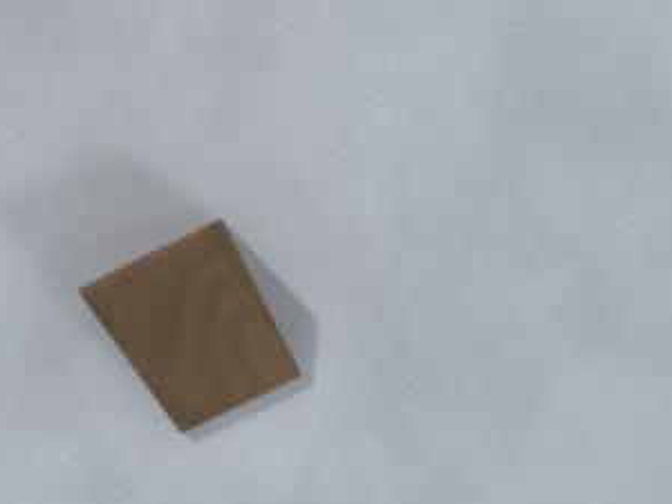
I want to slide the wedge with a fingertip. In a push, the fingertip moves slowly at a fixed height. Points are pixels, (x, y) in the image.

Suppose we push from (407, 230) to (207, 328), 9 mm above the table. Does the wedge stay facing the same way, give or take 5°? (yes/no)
no
